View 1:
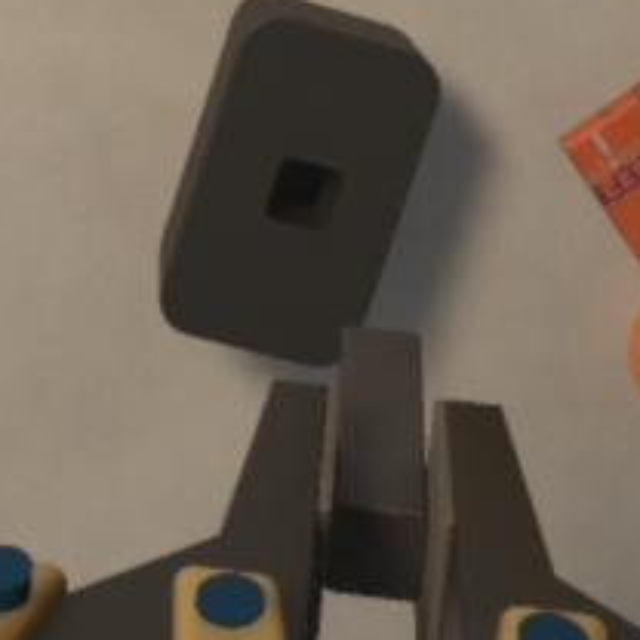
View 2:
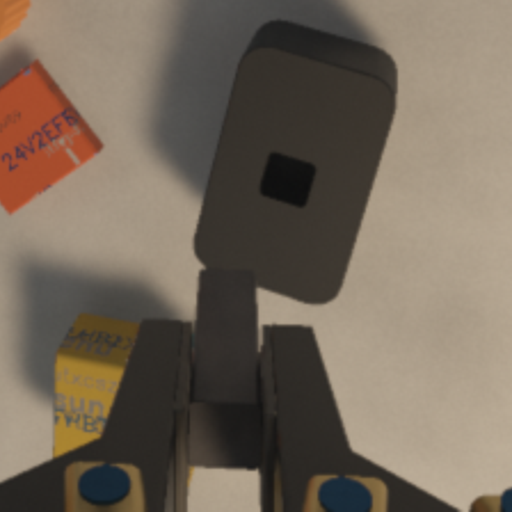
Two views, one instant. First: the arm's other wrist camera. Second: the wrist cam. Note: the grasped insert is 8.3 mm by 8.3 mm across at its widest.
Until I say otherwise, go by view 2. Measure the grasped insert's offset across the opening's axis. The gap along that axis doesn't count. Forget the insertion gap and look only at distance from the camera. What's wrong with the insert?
Too close to the camera.

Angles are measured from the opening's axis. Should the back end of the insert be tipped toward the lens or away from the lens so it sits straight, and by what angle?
Away from the lens, 5.0°

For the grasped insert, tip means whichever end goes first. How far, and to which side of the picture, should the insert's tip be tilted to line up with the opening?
8.8° to the right

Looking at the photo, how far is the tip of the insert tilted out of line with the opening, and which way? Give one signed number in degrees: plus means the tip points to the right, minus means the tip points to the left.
-8.8°

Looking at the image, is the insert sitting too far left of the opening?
Yes

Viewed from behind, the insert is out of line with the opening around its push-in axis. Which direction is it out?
Counterclockwise
